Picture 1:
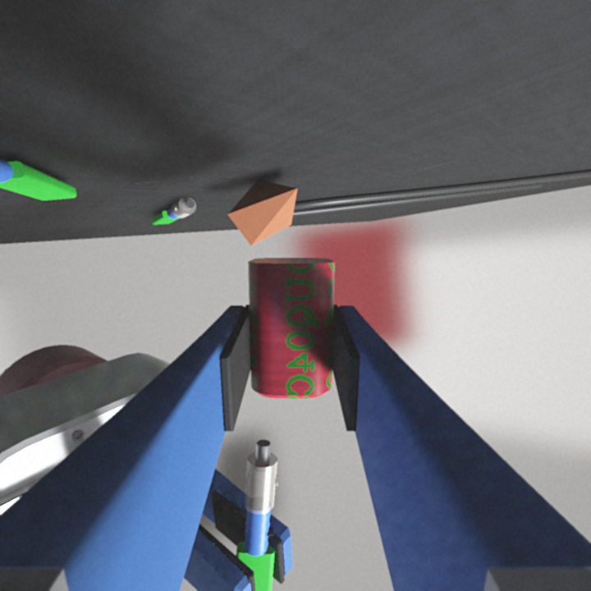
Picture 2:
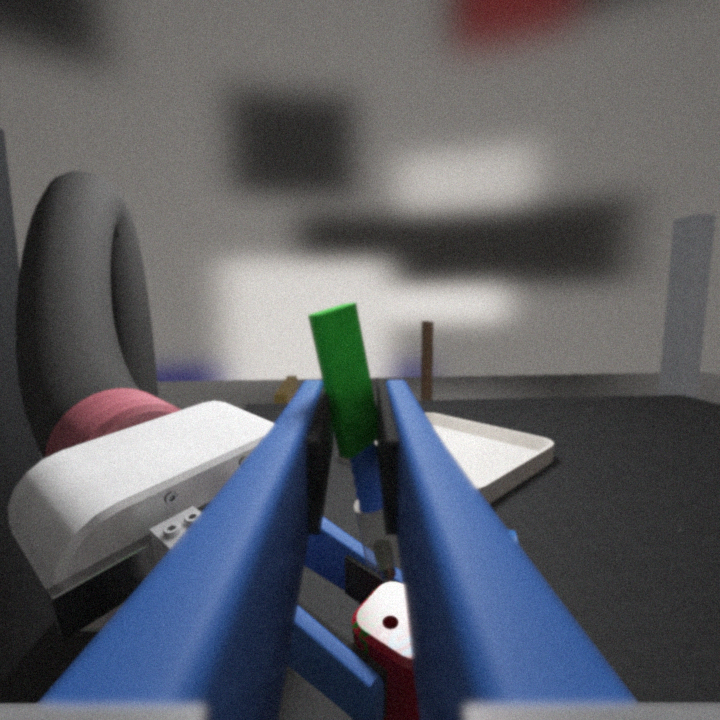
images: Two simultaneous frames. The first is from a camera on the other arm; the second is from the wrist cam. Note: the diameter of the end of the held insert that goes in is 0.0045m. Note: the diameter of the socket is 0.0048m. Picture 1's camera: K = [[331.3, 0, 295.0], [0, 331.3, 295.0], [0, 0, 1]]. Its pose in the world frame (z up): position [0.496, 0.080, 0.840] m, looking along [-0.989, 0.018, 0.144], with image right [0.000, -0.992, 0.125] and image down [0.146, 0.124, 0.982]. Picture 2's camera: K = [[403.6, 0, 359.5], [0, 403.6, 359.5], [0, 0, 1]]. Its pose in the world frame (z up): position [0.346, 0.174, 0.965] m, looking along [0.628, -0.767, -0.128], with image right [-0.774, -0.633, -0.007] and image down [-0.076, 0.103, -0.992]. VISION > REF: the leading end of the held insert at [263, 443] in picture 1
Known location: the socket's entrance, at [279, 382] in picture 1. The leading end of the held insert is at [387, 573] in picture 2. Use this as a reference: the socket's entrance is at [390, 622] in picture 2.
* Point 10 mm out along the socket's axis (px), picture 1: [280, 414]
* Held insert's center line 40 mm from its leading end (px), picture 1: [254, 561]
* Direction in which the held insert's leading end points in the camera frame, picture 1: [0.08, -0.99, -0.08]
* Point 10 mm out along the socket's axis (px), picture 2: [388, 592]
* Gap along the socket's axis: 22 mm
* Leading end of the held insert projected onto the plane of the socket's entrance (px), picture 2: [392, 645]
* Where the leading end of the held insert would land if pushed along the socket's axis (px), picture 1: [262, 376]
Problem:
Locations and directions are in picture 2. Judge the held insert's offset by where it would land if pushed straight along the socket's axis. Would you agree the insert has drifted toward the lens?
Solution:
Yes
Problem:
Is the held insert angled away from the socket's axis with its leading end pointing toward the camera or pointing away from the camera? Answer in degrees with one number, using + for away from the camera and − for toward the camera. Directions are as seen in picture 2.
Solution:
1
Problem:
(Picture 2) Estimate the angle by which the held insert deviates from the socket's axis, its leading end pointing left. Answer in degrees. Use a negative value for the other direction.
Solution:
-7
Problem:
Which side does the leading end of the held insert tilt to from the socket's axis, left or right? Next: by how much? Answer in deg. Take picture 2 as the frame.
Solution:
Right, 7 degrees
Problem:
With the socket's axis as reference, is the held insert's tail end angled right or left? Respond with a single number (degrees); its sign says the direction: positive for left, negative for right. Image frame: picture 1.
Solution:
5
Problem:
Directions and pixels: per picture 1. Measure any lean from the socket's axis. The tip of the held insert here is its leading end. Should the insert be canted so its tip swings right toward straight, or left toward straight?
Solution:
Left
